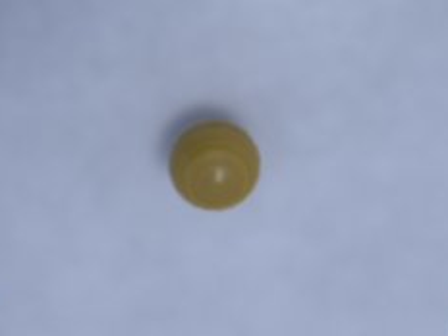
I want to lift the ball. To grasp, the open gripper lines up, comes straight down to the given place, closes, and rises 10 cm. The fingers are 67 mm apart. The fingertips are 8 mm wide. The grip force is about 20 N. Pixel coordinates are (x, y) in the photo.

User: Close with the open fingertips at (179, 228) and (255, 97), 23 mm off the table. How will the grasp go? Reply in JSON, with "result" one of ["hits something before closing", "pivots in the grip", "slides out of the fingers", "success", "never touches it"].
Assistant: {"result": "success"}
